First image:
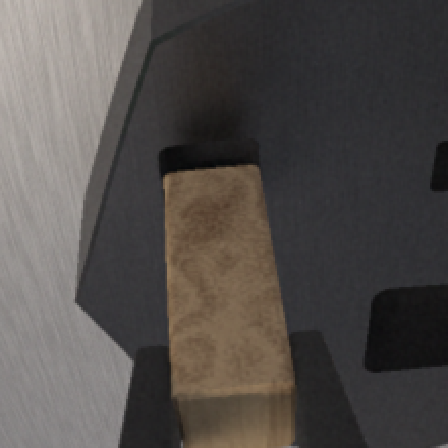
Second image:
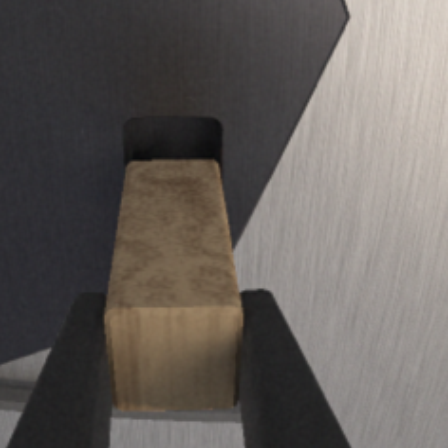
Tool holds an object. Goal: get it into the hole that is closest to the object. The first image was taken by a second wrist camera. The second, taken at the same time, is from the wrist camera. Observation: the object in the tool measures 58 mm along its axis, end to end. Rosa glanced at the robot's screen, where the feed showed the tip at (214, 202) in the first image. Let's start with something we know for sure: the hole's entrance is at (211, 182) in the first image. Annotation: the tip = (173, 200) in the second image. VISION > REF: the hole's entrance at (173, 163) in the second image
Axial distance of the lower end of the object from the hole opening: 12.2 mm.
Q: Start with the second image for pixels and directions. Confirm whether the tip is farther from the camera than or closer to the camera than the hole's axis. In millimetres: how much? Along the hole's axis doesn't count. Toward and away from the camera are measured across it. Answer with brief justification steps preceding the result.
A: The second image: tip at (173, 200), hole at (173, 163)
The first image: tip at (214, 202), hole at (211, 182)
Let g be the gap along the axis, d the offset away from the second image's camera, and s the offset to the right in the second image
s ≈ -0.1 mm
In the second image it looks 8.3 mm out along the axis: 0.4 g + 0.91 d = 8.3
In the first image it looks 4.4 mm out along the axis: 0.6 g - 0.8 d - 0.02 s = 4.4
Solving: g = 12.3 mm, d = 3.7 mm
Answer: farther, 3.7 mm

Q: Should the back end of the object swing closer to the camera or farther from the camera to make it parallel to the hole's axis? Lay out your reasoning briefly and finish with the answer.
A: If it were straight, the object would be seen about 27° from end-on
It's seen about 25° from end-on
Its back end leans 27 - 25 = 2° closer to the camera, so its tip points farther from the camera
Answer: farther
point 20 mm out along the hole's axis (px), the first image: (217, 237)
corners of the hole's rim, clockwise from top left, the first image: (157, 148), (258, 137), (261, 214), (168, 224)
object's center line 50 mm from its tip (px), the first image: (233, 388)
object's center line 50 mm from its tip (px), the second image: (174, 335)
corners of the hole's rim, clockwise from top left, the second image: (123, 119), (222, 117), (220, 205), (127, 206)
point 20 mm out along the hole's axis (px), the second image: (173, 201)
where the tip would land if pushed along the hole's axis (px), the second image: (173, 177)
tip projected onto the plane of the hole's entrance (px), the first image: (210, 169)

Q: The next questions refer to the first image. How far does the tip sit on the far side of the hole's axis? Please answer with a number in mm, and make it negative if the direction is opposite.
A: -3.7
